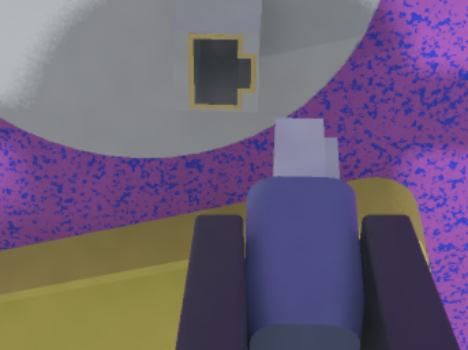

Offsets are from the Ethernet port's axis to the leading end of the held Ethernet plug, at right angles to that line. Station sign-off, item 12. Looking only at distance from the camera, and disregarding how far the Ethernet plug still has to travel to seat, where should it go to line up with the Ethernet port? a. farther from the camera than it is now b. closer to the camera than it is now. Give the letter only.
a
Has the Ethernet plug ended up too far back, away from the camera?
No
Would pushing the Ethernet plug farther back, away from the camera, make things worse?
No
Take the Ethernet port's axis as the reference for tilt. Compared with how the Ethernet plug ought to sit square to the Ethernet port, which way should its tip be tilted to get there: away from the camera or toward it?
Away from the camera
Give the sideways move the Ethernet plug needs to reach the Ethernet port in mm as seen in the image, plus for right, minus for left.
-13.1 mm
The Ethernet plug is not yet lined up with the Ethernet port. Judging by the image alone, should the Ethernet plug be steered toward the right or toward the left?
Toward the left
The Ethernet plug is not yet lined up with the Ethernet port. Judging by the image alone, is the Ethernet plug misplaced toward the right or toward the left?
Toward the right
